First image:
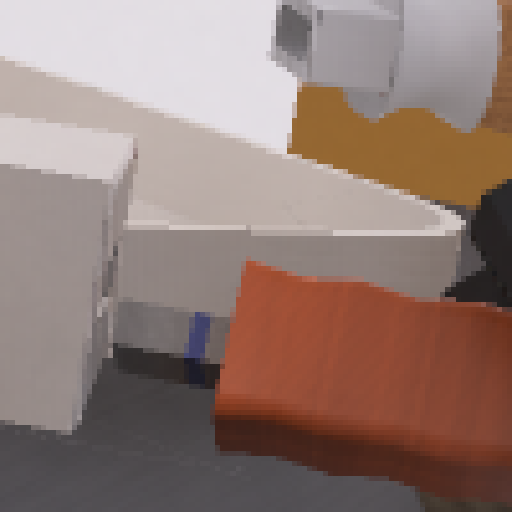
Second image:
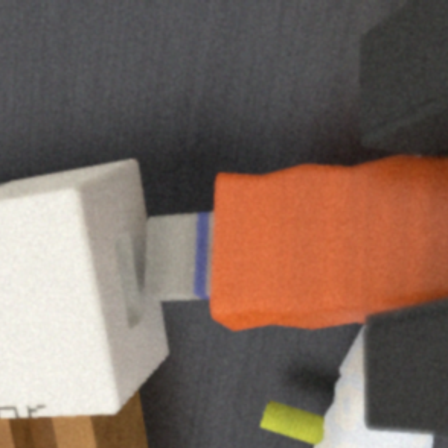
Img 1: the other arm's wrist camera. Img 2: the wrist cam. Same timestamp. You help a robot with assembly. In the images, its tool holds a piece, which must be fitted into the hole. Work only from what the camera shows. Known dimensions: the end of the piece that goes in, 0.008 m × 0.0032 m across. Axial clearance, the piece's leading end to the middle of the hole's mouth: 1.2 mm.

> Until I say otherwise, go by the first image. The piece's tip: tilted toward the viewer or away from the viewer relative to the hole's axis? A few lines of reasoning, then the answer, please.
If it were straight, the piece would be seen about 87° from end-on
It's seen about 84° from end-on
Its back end leans 87 - 84 = 3° toward the viewer, so its tip points away from the viewer
Answer: away

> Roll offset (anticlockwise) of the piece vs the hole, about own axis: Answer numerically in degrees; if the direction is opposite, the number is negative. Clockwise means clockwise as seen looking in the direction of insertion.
-26

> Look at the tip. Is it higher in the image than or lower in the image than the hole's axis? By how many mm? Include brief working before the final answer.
Tip at x=117, y=335, hole at x=108, y=279
Gap along the axis ≈ 1.2 mm
Pushed straight in, it lands at x=101, y=332
Its miss has a component of 53.1 px toward the bottom of the picture
Scale that way ≈ 14.39 px/mm
Offset = 53.1 / 14.39 = 3.7 mm
Answer: lower, 3.7 mm

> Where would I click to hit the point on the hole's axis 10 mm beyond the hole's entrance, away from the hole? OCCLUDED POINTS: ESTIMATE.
x=252, y=304

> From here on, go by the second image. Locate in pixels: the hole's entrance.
x=129, y=281

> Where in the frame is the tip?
x=150, y=259

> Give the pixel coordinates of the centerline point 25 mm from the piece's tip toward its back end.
x=412, y=244

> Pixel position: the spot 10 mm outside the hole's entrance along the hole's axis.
x=226, y=270

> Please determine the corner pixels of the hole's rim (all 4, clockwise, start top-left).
x=113, y=242, x=128, y=232, x=143, y=318, x=129, y=331

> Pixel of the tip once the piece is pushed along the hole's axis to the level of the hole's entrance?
x=139, y=261
